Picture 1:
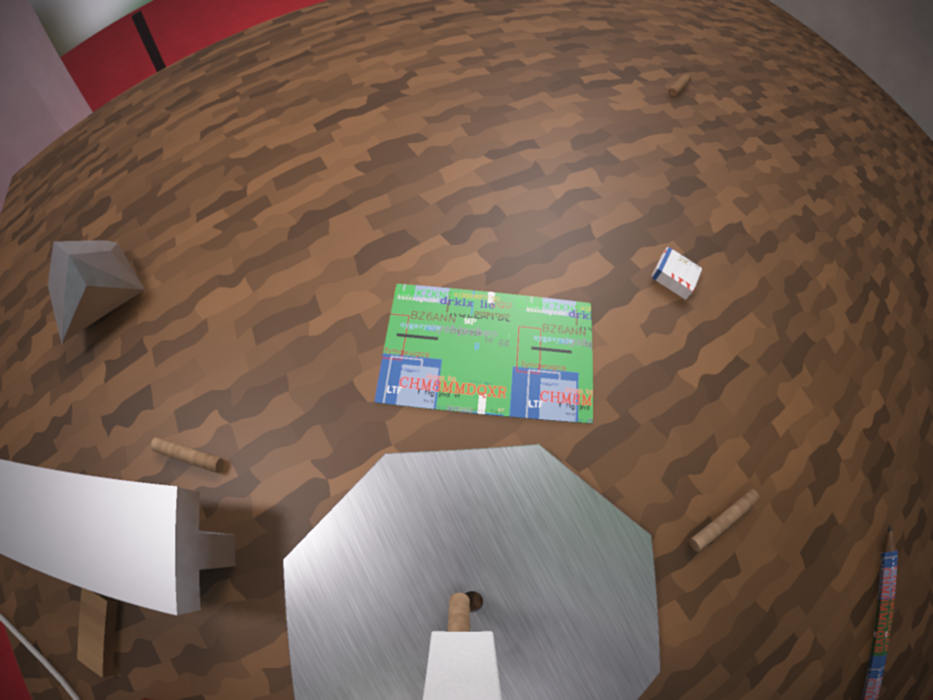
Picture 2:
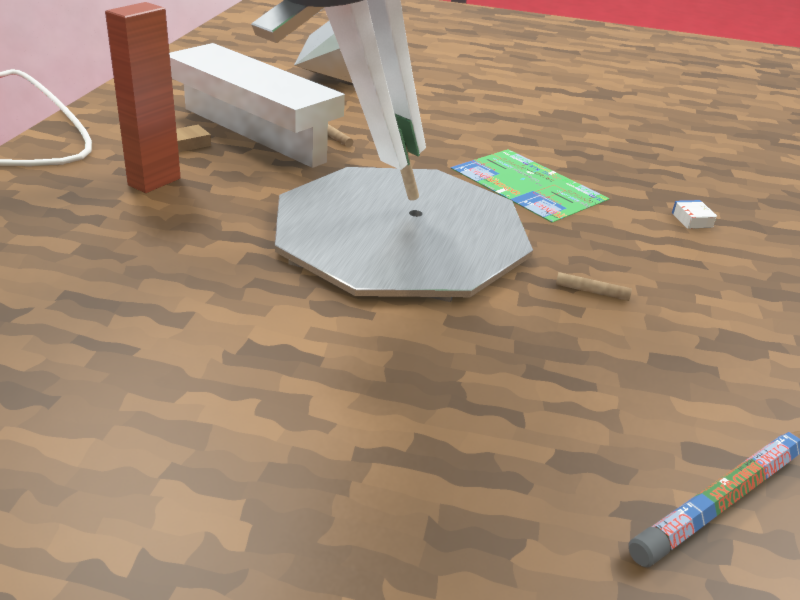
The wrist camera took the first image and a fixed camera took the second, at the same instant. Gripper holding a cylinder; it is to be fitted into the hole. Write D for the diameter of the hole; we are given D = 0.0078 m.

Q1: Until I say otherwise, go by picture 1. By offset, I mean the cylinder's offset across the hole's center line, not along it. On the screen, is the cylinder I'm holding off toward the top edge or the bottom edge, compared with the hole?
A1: top
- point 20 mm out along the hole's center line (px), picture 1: [474, 612]
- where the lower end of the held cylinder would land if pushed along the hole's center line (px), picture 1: [459, 596]
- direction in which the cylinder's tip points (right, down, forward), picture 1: [-0.01, 0.02, 1.00]
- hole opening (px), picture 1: [471, 601]
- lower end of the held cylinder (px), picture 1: [459, 600]
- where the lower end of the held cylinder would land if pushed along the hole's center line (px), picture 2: [412, 209]
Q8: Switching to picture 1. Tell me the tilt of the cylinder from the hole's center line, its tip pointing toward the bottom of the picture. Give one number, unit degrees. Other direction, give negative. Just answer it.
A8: -22
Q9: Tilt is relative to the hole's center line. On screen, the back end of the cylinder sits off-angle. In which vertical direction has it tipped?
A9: Down
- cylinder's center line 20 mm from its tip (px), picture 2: [406, 169]
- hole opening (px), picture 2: [415, 213]
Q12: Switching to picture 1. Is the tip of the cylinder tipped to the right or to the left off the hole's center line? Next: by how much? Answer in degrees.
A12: right, 1°
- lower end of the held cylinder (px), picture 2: [413, 196]
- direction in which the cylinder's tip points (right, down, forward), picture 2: [0.21, 0.63, 0.75]
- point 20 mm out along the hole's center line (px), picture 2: [418, 180]
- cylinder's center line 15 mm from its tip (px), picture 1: [459, 626]
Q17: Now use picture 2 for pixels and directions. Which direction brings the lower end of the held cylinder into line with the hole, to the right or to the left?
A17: right
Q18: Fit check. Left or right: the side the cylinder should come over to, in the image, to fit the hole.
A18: Right
